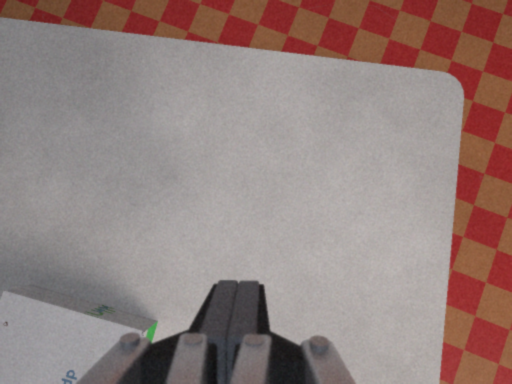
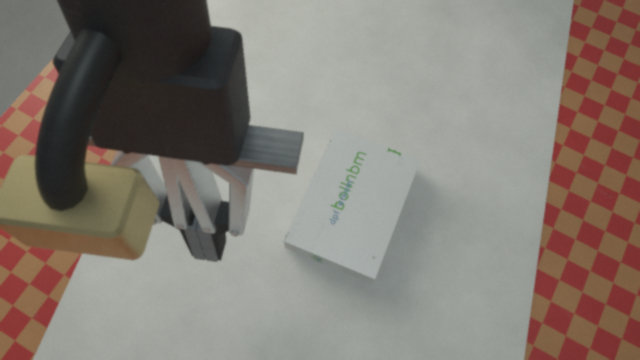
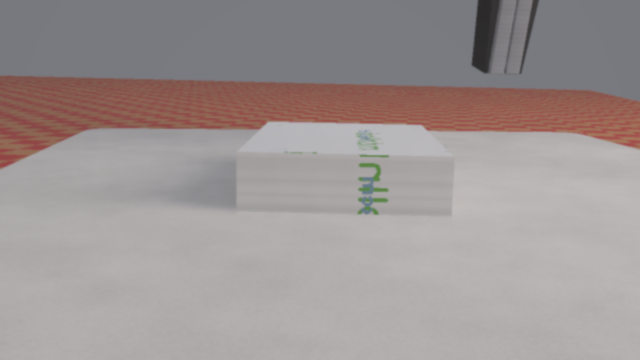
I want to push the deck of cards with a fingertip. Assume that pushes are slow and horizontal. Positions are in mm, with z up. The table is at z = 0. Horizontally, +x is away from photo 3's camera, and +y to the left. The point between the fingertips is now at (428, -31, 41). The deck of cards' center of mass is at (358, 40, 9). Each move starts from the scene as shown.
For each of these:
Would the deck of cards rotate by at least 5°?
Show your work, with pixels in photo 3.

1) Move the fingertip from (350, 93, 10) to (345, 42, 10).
Center of mass: (344, 161)
Path: (190, 158) to (337, 163)
Looking along the push, its line passes 14 mm right of the center of mass.
Pushing on the right turns it counterclockwise.
Answer: Yes

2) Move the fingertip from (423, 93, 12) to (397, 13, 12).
Center of mass: (344, 161)
Path: (221, 129) to (404, 140)
Looking along the push, its line passes 44 mm left of the center of mass.
Pushing on the left turns it clockwise.
Answer: Yes

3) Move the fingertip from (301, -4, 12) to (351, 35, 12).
Center of mass: (344, 161)
Path: (508, 185) to (358, 156)
The line of the push goes through the center of mass.
The fingertip meets that side 49° from head-on, so it slides along it, and the force ends up left of the center of mass.
That turns it clockwise.
Answer: Yes

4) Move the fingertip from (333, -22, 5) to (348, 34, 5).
Center of mass: (344, 161)
Path: (534, 188) to (360, 177)
Looking along the push, its line passes 9 mm left of the center of mass.
Pushing on the left turns it clockwise.
Answer: Yes

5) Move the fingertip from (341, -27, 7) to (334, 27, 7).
Center of mass: (344, 161)
Path: (542, 178) to (383, 179)
Looking along the push, its line passes 25 mm left of the center of mass.
Pushing on the left turns it clockwise.
Answer: Yes
